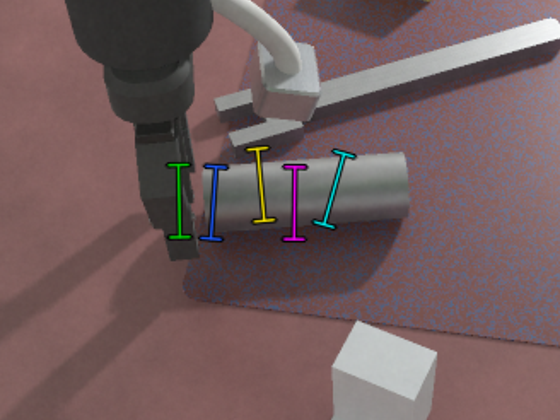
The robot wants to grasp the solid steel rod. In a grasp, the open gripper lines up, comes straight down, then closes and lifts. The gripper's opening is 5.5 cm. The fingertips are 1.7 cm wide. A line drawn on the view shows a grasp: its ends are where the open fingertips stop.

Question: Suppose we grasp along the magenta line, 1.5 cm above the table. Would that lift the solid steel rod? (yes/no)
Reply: yes
